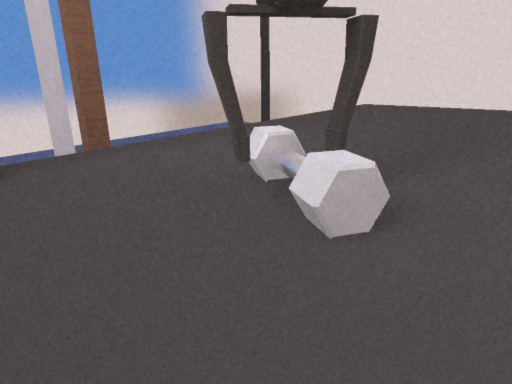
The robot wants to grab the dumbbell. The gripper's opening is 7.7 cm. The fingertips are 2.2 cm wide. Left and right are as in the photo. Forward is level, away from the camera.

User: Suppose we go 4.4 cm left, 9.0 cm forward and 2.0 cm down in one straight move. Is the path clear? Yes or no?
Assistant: No
